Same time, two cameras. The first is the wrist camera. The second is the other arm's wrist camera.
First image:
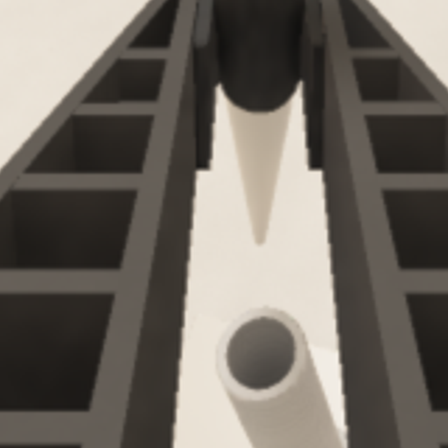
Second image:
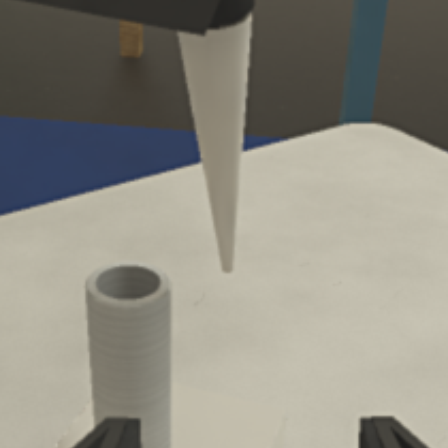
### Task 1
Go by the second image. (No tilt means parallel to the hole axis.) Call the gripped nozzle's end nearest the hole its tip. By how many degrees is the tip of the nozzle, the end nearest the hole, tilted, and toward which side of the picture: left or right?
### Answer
5.1° to the right
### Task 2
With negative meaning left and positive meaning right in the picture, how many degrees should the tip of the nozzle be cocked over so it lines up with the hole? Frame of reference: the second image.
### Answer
-5.1°
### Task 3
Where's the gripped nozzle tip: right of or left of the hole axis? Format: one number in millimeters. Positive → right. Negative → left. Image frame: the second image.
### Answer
+17.6
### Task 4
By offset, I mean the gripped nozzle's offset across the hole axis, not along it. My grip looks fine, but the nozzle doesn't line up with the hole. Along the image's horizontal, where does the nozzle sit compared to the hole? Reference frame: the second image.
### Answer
To the right of it.
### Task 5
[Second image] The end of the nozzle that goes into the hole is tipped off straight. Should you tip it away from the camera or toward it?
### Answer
toward
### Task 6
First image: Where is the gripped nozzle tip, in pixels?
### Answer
(259, 239)
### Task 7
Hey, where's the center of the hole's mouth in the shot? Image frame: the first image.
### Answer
(260, 352)
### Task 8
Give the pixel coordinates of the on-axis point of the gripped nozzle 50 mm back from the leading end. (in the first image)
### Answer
(259, 69)
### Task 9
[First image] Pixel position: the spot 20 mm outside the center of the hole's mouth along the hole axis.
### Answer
(235, 289)
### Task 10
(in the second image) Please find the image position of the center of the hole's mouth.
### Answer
(128, 282)
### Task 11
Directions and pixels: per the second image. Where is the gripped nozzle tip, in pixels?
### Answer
(227, 268)
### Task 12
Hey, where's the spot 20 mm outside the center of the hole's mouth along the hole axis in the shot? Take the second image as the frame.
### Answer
(125, 179)
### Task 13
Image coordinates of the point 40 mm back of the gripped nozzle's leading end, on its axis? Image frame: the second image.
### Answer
(216, 60)
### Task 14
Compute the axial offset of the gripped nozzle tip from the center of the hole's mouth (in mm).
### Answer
3.6 mm
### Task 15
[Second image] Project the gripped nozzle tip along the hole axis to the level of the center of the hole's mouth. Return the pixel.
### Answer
(226, 286)
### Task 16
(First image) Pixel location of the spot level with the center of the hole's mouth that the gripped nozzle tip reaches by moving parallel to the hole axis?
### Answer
(263, 251)
